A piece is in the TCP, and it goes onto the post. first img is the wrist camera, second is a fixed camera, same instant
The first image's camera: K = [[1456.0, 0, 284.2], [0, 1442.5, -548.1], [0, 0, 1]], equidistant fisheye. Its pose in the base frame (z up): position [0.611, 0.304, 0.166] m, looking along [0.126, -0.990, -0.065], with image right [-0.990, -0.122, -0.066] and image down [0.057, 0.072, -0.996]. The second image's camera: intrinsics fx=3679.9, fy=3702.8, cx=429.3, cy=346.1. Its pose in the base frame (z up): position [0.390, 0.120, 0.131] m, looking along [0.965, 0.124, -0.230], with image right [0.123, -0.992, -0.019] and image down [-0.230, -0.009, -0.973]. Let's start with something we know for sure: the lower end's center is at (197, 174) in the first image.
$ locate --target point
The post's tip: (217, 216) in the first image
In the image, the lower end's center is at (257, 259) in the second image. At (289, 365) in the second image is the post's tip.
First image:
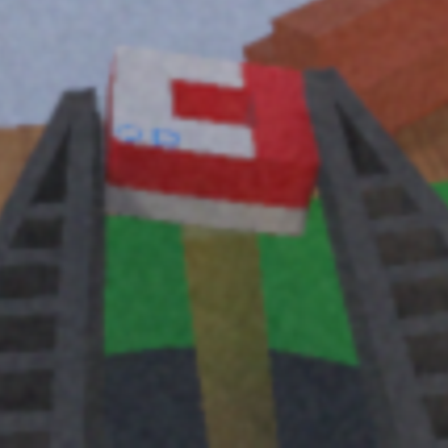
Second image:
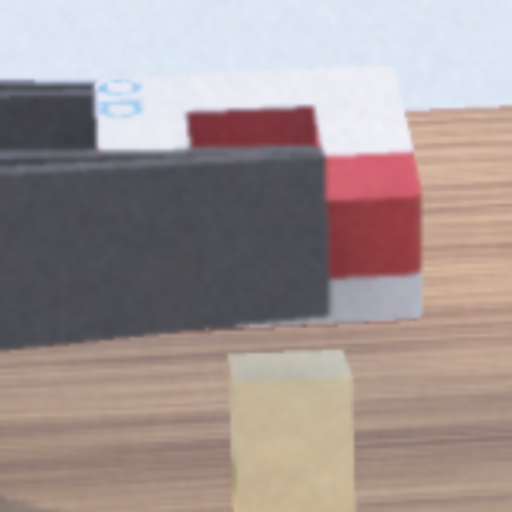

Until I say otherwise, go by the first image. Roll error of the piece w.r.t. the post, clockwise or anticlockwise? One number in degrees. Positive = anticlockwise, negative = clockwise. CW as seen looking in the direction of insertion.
0.0

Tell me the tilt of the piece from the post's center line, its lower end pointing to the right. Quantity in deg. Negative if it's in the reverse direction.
-15.1

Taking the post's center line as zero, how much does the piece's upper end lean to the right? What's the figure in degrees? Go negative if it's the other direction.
15.1

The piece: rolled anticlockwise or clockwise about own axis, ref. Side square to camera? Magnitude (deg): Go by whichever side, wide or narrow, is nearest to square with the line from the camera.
anticlockwise, 8.9°

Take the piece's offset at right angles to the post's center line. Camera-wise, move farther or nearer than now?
Farther
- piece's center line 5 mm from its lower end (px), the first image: (205, 138)
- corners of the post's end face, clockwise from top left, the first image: (179, 200), (251, 194), (257, 232), (182, 239)
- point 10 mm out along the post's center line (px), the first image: (210, 145)
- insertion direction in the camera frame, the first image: [0.07, 1.00, 0.06]
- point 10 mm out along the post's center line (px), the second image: (285, 227)
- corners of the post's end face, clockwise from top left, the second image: (228, 354), (342, 349), (351, 376), (233, 381)
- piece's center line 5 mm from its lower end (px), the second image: (255, 195)
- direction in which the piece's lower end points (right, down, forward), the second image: [0.00, 0.88, 0.47]
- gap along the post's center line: 7.5 mm
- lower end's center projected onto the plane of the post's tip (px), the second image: (260, 361)
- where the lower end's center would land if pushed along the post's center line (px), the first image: (203, 227)

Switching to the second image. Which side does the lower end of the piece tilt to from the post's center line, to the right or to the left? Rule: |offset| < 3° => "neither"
neither

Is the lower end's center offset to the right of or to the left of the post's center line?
left

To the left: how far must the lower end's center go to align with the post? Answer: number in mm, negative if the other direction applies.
-2.0

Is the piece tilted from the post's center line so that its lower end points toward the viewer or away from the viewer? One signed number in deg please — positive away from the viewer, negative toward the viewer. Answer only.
15.1

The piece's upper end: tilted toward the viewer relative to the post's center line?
yes
